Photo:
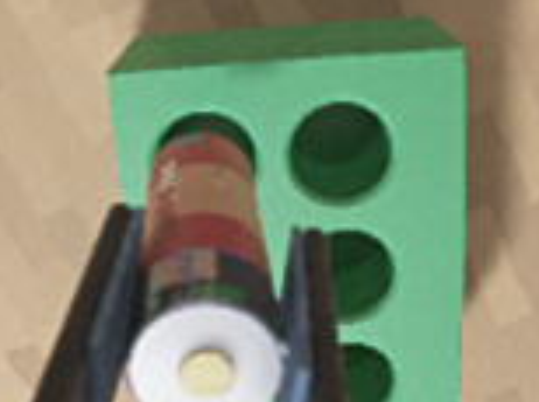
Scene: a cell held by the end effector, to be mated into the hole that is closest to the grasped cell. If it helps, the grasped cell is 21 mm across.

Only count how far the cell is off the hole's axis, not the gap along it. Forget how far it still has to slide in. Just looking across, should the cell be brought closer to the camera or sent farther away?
farther away
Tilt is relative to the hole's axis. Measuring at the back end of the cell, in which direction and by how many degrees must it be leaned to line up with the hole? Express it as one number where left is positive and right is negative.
+4°
